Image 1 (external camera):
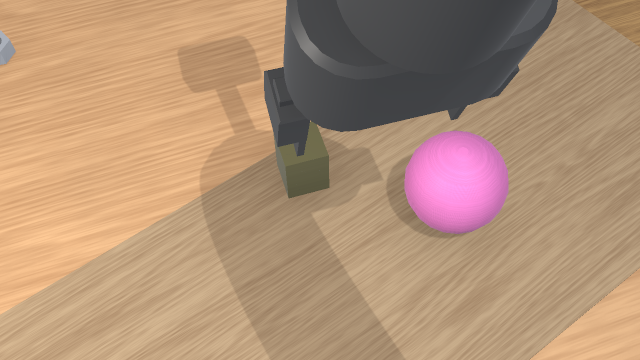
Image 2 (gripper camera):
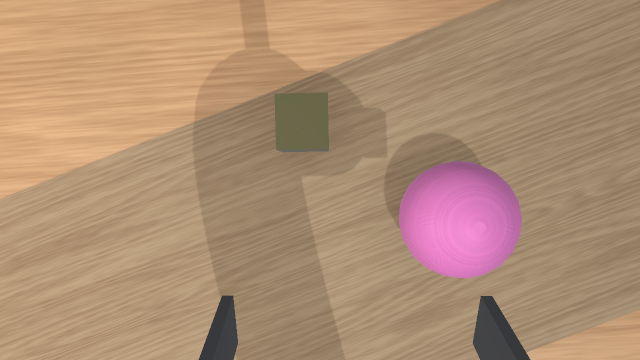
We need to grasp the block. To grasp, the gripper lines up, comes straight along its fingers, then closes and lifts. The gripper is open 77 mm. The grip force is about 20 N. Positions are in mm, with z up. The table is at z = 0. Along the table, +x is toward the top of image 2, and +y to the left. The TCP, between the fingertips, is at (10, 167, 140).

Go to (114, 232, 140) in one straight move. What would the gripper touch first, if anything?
Nothing
